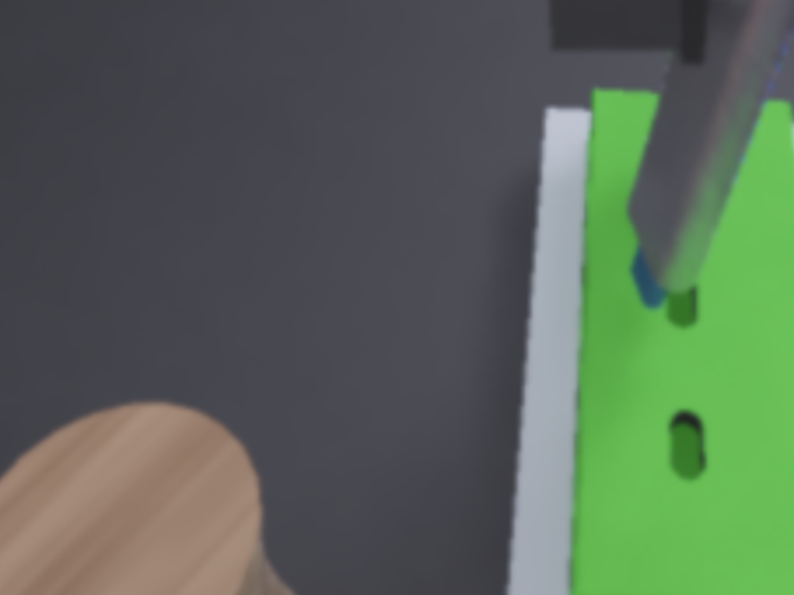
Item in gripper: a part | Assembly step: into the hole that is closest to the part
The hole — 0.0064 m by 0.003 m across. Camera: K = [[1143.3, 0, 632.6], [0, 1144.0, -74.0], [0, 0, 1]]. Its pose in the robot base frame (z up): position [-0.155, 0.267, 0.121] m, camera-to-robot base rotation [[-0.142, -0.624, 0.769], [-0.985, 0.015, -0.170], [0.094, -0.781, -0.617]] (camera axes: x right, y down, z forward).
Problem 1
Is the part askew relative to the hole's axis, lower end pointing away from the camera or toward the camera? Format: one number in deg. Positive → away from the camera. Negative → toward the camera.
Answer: -1.1
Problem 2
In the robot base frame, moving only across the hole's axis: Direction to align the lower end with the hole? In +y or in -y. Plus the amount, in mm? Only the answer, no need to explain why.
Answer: 3.9 mm -y
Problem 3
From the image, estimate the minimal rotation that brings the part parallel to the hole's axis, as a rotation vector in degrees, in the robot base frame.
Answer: [-5, 1, 0]
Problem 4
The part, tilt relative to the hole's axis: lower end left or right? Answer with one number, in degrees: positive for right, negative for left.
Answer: -5.4
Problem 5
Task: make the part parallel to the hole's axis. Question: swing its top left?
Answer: Yes
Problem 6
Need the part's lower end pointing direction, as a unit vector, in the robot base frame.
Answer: [0.01, 0.10, -1.00]
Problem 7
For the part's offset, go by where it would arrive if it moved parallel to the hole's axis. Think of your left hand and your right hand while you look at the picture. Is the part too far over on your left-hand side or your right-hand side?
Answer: It's too far over on the left-hand side.
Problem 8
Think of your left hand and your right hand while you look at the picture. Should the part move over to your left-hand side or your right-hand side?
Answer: It should move over to the right-hand side.
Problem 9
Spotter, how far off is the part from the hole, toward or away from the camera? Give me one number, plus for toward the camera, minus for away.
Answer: +1.1 mm
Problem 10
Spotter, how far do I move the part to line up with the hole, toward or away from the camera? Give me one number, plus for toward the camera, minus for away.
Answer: -1.1 mm
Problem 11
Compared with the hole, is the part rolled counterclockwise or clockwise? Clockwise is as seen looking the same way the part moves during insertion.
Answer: Counterclockwise
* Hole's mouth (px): (681, 298)
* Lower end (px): (646, 286)
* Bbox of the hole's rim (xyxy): [666, 272, 697, 326]
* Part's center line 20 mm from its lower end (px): (690, 156)
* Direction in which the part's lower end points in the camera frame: [-0.19, 0.77, 0.61]
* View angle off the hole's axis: 34.5°
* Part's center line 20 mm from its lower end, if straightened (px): (668, 154)
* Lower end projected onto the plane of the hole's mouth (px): (643, 300)
